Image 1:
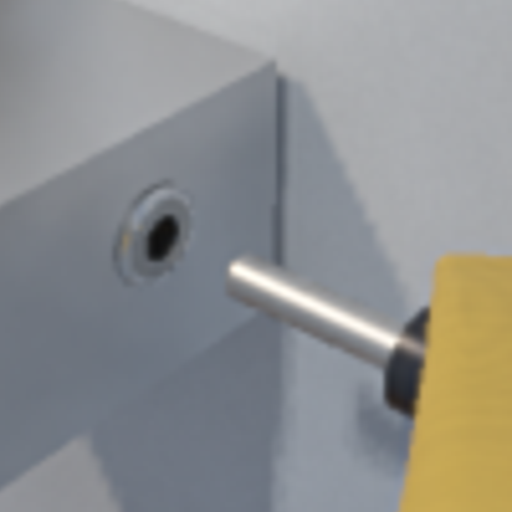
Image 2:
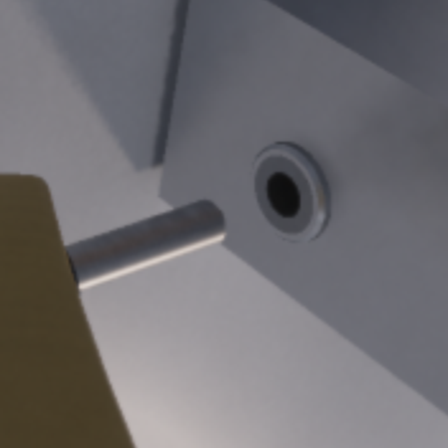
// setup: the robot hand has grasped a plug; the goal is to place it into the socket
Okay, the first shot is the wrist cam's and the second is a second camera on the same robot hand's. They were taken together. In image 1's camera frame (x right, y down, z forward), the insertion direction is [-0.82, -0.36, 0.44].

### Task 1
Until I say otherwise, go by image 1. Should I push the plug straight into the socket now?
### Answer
Yes. It's lined up and straight, so slide it straight in.
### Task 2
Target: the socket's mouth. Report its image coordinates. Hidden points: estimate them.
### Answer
(161,238)
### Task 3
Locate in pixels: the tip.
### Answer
(236,273)
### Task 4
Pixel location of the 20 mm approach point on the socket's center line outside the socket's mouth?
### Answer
(352,326)
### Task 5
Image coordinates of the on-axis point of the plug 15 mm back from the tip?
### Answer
(385,342)
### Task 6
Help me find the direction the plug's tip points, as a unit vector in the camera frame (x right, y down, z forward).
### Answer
[-0.83, -0.36, 0.43]
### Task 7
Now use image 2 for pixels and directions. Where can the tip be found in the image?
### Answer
(214,219)
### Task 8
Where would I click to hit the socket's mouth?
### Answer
(283,194)
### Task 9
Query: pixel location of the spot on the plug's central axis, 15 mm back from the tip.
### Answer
(75,268)
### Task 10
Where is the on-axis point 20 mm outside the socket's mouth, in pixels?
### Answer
(106,259)
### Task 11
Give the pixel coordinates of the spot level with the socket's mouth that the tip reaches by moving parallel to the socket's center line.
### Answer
(283,194)
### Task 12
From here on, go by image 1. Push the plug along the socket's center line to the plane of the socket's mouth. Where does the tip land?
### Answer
(161,238)
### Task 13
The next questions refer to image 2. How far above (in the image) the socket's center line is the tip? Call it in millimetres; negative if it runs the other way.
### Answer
0.0
